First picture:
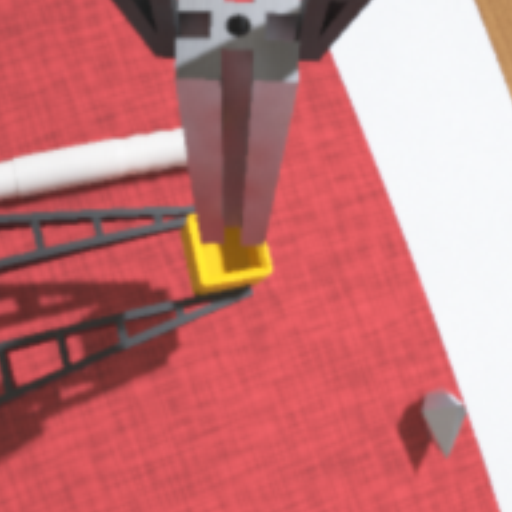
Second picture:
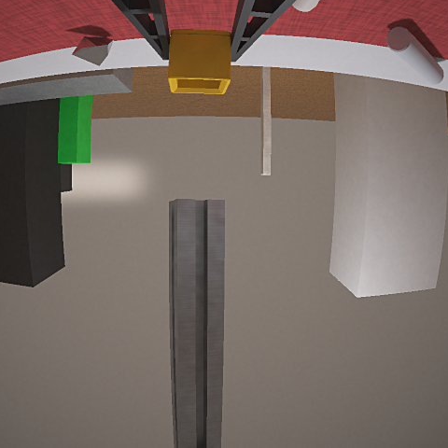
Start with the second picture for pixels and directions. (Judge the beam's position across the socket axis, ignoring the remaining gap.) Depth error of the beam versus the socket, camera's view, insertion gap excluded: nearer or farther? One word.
nearer

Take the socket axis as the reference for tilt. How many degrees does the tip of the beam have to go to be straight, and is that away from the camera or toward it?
9.5°, toward the camera
